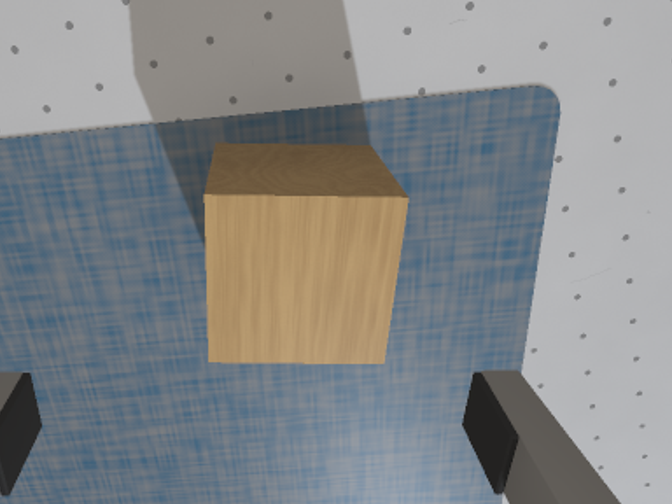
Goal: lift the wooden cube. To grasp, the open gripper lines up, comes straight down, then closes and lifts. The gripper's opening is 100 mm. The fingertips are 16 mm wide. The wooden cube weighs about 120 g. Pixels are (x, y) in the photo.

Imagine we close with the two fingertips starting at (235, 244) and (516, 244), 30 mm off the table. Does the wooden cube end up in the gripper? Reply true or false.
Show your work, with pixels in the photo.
Way in: a finger hits the wooden cube at (231, 304).
Answer: false
